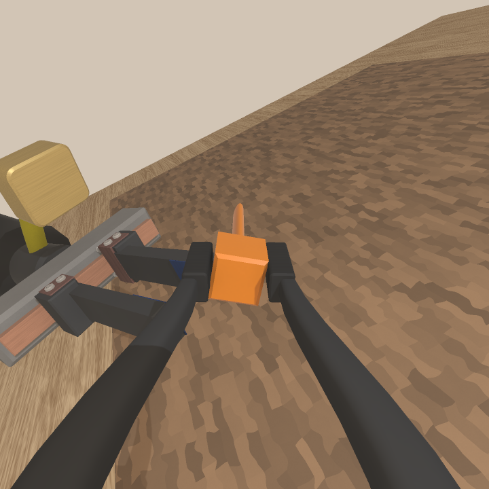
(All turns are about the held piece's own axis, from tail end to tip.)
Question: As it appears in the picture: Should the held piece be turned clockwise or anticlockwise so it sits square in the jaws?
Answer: Anticlockwise
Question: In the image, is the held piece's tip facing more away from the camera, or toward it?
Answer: Away
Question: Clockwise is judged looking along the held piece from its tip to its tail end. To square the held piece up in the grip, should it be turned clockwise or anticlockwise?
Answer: Clockwise
